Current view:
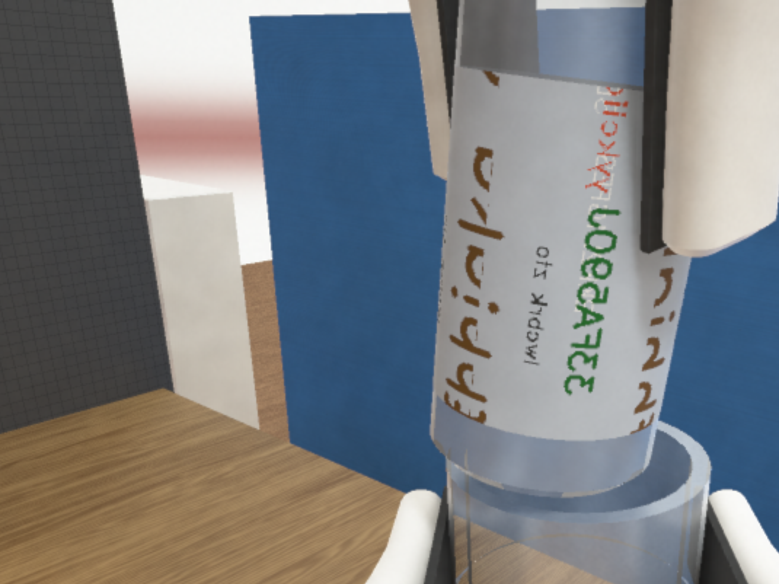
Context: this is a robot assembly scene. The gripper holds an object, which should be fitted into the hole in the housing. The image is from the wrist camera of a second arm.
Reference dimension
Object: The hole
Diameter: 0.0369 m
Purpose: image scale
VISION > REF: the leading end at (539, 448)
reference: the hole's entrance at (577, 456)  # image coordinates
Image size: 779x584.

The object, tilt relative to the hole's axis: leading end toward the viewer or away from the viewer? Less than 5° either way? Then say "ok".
ok
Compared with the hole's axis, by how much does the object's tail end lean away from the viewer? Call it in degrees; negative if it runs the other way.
-1
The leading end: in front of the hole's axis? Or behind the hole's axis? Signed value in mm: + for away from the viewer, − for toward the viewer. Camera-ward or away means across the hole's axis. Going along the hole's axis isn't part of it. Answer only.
-5.3
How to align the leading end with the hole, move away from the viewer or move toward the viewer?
Away
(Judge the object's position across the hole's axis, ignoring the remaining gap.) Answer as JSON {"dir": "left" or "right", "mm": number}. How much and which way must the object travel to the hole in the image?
{"dir": "right", "mm": 6.1}
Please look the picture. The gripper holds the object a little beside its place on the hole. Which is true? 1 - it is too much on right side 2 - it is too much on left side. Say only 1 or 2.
2
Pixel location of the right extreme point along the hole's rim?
(691, 458)
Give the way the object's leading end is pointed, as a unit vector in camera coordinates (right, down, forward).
[-0.11, 0.90, 0.43]
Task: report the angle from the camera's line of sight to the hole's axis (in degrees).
64
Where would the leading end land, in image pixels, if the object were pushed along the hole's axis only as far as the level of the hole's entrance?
(539, 470)
